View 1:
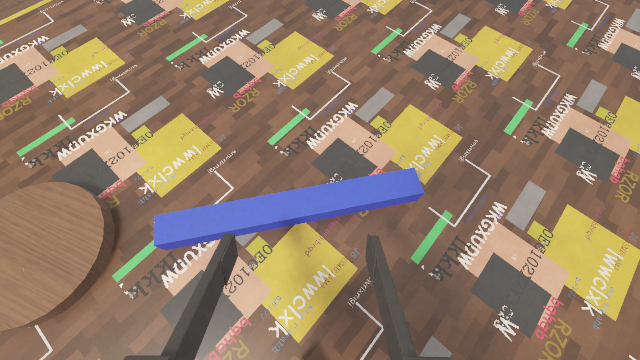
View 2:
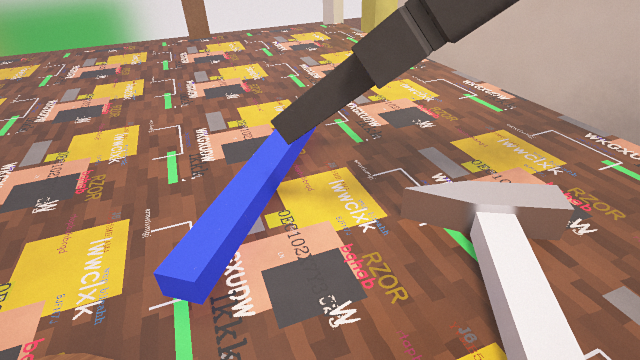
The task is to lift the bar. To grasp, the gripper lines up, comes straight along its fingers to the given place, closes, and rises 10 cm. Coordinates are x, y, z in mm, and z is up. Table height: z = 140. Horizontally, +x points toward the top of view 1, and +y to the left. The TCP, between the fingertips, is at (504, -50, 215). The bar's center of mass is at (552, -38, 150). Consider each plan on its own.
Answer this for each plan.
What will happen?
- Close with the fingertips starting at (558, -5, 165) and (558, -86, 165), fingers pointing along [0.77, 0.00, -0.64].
A finger hits the bar on the way in.
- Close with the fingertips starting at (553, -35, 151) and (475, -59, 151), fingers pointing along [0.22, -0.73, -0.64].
A finger hits the bar on the way in.
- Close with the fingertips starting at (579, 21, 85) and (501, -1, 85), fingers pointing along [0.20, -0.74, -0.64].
A finger hits the table on the way in.
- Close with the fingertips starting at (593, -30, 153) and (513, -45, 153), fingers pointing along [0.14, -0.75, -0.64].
It's held firmly, and lifts cleanly.
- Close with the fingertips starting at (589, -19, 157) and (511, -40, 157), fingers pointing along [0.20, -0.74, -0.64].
It's held firmly, and lifts cleanly.
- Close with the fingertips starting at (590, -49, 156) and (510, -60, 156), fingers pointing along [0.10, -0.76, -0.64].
It's held firmly, and lifts cleanly.
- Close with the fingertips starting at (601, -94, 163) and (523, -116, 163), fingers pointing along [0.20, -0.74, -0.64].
It's held firmly, and lifts cleanly.
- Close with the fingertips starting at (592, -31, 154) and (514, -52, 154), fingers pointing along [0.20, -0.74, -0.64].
It's held firmly, and lifts cleanly.
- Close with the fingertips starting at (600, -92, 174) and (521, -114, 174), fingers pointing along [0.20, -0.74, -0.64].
The fingers miss it, and close on air.
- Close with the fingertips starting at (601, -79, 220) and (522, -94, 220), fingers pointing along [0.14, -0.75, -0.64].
The fingers miss it, and close on air.
